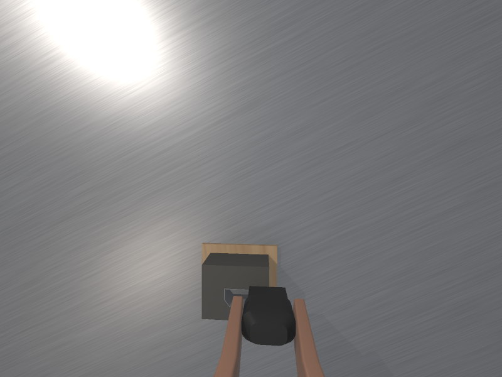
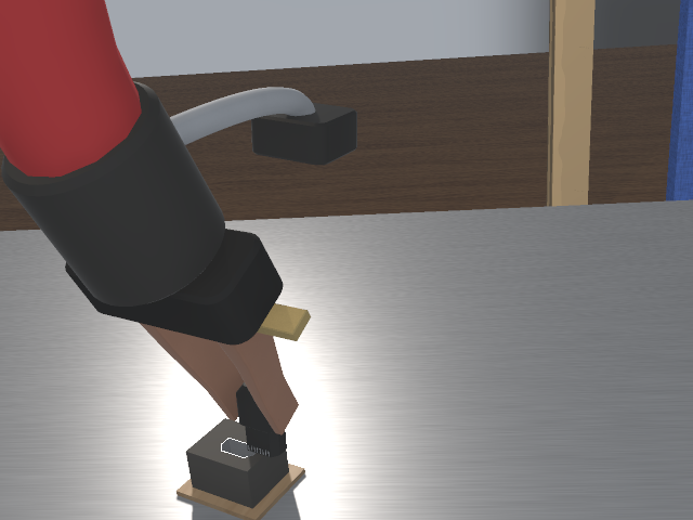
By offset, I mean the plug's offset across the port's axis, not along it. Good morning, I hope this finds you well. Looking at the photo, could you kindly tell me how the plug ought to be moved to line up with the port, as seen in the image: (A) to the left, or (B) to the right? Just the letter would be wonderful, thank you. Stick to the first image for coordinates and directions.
A

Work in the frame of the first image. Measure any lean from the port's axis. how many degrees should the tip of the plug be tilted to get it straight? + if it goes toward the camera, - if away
+3°

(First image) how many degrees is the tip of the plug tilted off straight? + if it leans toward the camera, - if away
-3°

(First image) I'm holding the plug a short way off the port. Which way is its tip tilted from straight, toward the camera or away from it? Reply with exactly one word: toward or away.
away

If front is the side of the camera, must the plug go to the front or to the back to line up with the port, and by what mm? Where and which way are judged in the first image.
To the back, 4.7 mm.
